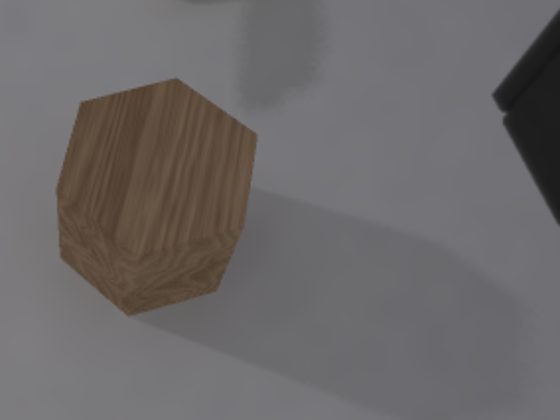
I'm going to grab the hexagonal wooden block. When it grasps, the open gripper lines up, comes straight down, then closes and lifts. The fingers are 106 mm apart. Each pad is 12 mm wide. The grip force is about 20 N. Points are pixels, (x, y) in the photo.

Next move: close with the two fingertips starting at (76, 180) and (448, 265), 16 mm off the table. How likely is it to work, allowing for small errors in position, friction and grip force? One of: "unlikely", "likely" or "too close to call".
too close to call
